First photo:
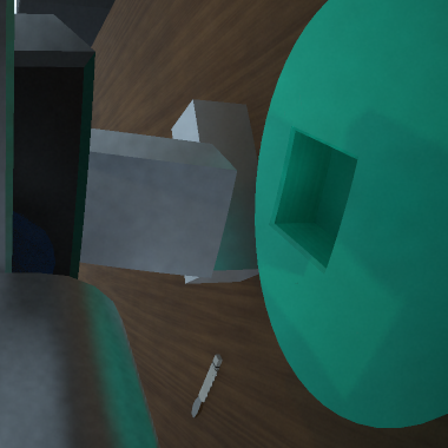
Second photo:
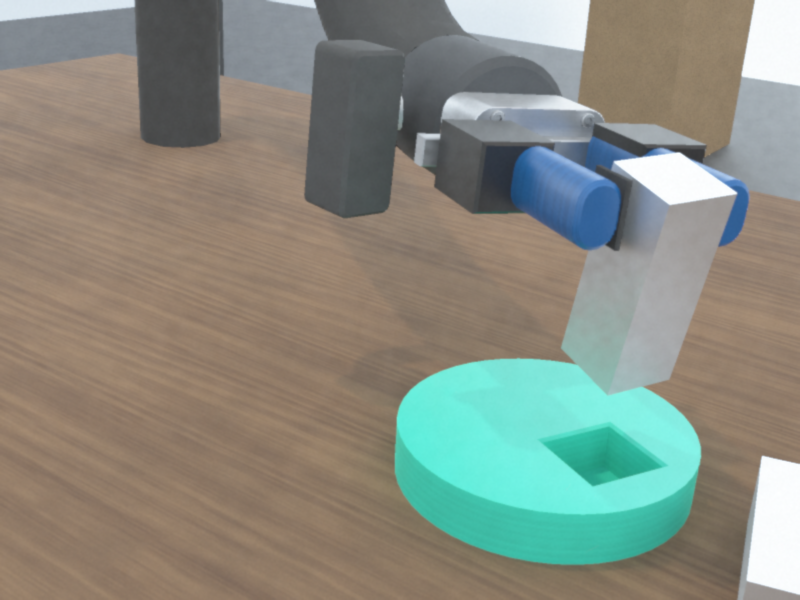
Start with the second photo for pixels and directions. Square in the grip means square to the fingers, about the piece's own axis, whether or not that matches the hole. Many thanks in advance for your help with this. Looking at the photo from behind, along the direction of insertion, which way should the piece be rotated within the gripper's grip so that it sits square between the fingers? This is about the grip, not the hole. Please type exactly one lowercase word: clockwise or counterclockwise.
clockwise

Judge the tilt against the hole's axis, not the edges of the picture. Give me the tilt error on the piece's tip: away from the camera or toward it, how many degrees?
Away from the camera, 9.6°

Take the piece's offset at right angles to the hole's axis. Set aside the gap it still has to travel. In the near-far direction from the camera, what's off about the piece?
It's too far from the camera.

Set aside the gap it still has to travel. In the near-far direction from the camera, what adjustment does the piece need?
Move it nearer the camera.

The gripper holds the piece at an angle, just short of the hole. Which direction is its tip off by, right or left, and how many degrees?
Left, 7.7 degrees

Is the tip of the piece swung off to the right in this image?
No.

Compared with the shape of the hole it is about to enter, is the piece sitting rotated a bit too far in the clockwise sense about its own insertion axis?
No

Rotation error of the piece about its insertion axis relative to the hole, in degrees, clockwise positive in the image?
-1.7

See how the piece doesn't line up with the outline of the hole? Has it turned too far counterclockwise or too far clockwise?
counterclockwise
